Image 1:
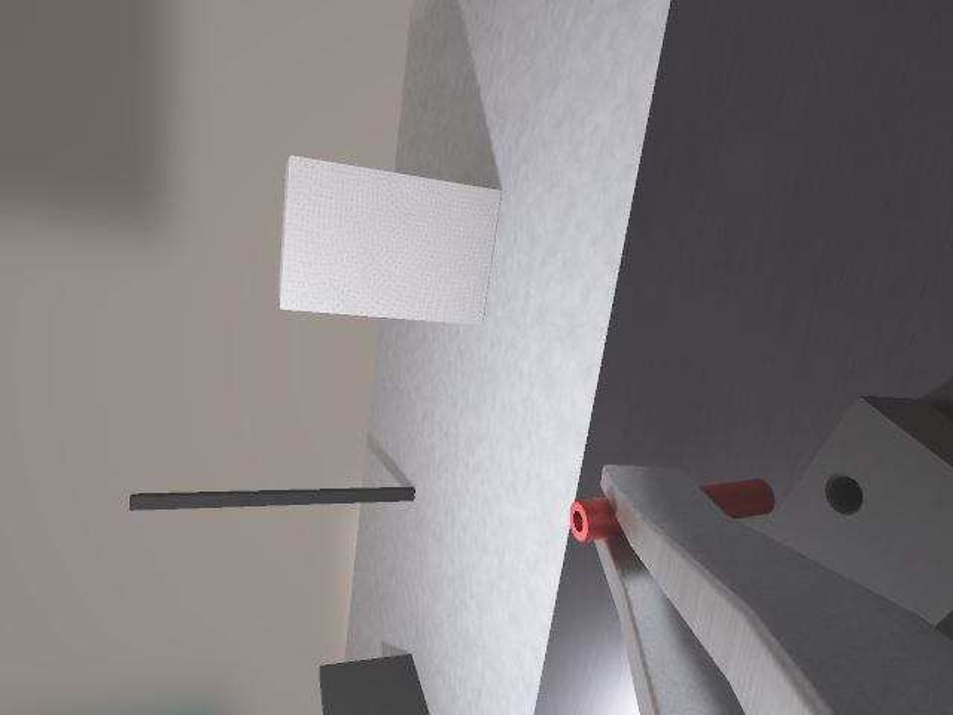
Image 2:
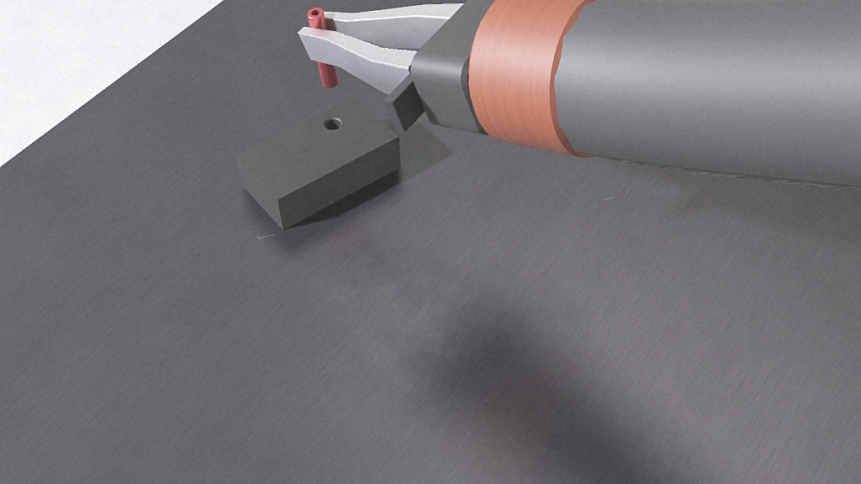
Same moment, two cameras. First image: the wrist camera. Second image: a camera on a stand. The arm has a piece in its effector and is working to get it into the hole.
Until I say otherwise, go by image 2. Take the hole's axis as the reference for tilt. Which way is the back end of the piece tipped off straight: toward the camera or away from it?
The back end is tipped toward the camera.
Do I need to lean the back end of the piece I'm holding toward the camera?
No.
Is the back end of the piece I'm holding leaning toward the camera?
Yes.
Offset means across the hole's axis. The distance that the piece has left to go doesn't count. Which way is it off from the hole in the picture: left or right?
Right
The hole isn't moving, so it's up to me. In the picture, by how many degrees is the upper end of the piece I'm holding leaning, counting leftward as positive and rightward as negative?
4°
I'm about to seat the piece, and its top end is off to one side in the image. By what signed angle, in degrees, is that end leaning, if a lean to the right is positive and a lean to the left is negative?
-4°
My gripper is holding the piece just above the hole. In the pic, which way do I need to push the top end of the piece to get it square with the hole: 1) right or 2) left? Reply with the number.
1
